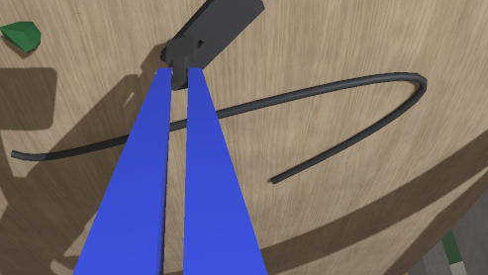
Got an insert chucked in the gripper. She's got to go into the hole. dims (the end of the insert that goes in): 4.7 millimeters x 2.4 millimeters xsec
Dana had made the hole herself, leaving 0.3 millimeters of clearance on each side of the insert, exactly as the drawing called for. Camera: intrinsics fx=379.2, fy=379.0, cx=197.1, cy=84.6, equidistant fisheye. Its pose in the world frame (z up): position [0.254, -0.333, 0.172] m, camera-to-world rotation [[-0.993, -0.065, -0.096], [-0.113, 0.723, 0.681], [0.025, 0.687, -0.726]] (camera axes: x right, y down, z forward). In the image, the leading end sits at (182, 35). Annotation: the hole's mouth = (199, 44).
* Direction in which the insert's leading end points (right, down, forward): [0.00, -0.71, 0.70]
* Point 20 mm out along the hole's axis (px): (200, 68)
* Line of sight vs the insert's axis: 37.9°
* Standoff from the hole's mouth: 0.2 mm
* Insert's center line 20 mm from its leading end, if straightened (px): (181, 59)
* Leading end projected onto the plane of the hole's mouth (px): (182, 35)
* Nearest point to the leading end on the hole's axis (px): (199, 44)
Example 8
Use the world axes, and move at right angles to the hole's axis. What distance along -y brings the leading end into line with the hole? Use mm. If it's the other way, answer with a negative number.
-5.3
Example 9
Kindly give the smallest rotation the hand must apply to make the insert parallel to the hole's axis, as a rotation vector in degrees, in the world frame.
[2, -1, 0]
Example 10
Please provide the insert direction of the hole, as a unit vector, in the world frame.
[0.00, 0.00, -1.00]
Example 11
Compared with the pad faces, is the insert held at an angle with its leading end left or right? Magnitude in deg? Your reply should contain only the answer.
0.0°
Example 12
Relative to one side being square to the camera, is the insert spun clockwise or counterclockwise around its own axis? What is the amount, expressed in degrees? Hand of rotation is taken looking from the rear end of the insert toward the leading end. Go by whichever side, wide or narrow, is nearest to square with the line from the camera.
Hard to tell from this view: probably between 10.0° counterclockwise and 44.0° counterclockwise. A closer look or another angle would help.
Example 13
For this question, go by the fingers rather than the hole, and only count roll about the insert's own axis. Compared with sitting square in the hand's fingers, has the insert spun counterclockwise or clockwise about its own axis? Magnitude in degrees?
Can't tell exactly from this view: probably between 12.0° clockwise and 22.0° counterclockwise. I'd look again from closer, or from another side.
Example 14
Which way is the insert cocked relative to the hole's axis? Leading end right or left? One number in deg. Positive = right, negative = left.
1.4
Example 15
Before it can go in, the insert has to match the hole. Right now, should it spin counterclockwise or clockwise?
counterclockwise
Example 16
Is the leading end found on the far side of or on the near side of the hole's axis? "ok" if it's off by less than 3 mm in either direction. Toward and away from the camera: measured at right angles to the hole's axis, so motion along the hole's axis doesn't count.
Near side
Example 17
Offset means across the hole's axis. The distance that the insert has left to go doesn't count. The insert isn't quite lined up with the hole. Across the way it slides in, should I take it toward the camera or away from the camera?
away
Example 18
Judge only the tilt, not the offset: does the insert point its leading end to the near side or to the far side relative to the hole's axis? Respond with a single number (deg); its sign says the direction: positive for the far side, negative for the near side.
-1.9
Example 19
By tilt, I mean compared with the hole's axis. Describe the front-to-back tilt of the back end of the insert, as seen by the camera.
Leaning away from the camera
